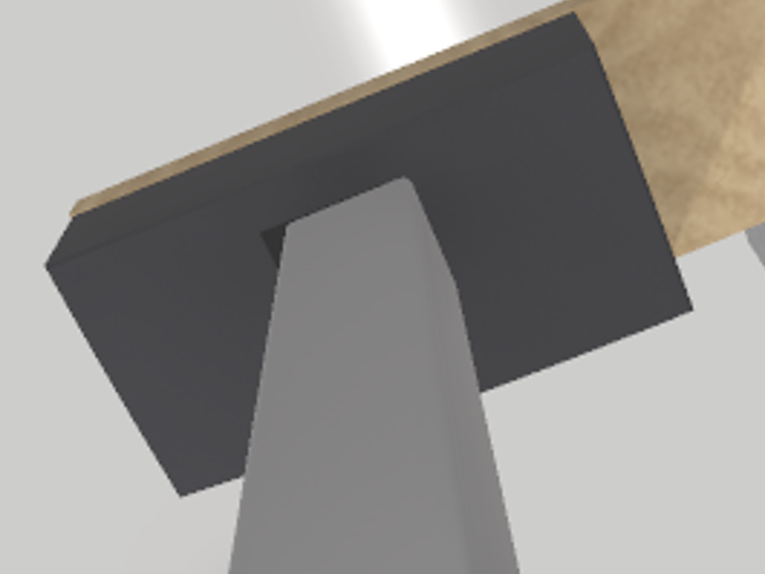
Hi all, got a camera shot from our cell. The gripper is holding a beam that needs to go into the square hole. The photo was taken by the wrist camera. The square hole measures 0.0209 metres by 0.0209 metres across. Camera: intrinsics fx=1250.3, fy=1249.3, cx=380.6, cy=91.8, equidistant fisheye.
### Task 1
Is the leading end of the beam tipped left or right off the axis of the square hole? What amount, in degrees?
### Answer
left, 1 degree
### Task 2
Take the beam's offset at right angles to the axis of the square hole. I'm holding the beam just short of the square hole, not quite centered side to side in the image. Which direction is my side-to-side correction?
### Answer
Leftward.
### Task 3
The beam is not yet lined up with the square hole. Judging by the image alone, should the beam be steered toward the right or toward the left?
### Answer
Toward the left
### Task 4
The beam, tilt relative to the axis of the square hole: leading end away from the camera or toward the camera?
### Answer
away
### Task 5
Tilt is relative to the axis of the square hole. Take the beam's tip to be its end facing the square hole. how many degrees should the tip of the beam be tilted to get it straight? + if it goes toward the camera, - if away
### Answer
+6°
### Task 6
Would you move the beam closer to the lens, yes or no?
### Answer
No
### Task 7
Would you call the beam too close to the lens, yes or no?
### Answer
Yes
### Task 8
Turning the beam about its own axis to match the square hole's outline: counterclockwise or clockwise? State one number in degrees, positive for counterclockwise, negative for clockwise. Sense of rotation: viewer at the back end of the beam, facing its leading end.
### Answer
1
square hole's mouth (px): [349, 265]
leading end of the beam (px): [371, 259]
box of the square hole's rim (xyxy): [259, 183, 437, 343]
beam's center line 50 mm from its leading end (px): [377, 406]
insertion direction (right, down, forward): [0.01, -0.29, 0.96]
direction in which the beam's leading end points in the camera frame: [-0.02, -0.20, 0.98]
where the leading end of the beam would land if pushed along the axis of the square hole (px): [372, 242]
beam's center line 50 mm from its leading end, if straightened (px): [366, 444]
